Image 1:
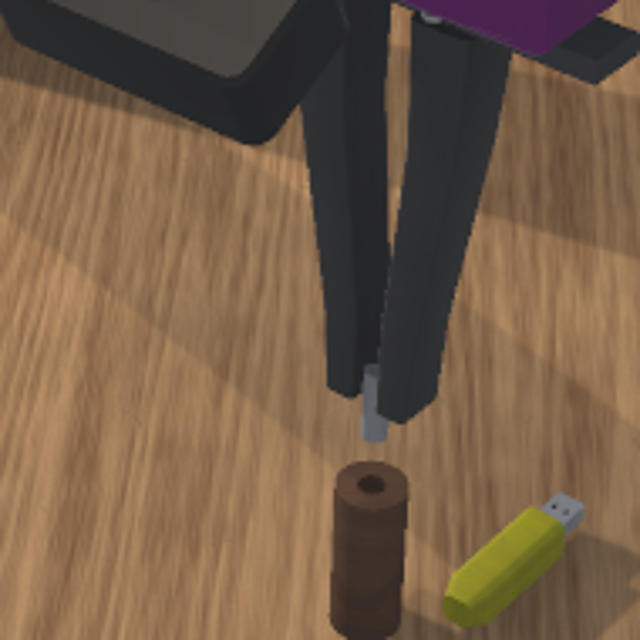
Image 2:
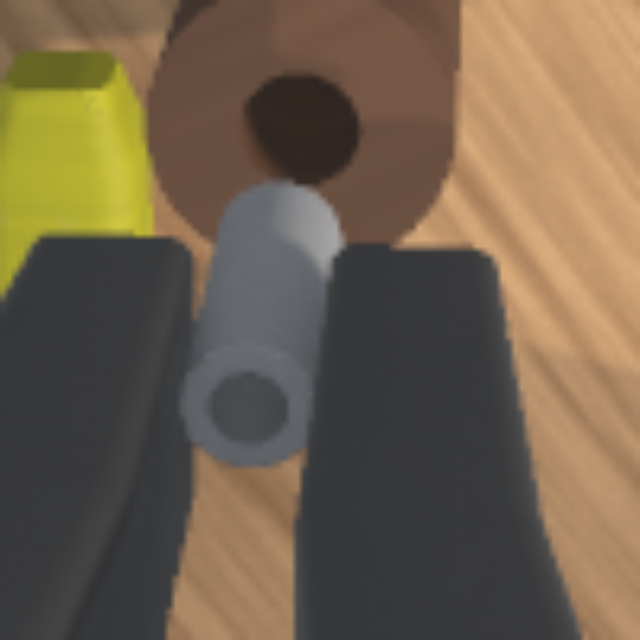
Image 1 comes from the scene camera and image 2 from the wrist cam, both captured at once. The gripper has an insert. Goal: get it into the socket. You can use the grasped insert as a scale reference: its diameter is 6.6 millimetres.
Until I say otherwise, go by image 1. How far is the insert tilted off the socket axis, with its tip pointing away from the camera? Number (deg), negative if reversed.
0
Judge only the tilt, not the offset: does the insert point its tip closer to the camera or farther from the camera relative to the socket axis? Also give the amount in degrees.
0 degrees
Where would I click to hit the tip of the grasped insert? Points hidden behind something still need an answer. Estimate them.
(374, 434)
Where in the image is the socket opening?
(371, 484)
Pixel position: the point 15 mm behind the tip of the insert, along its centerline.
(376, 386)
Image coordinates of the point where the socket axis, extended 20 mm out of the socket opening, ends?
(375, 422)
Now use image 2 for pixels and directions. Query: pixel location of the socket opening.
(299, 130)
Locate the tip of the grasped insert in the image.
(279, 239)
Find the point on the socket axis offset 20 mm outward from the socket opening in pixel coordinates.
(274, 271)
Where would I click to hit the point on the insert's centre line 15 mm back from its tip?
(256, 363)
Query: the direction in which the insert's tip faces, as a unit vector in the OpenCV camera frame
[-0.03, -0.43, 0.90]
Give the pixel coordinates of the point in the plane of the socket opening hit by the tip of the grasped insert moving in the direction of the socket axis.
(300, 127)
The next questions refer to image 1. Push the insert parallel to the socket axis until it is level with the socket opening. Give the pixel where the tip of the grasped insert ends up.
(371, 485)
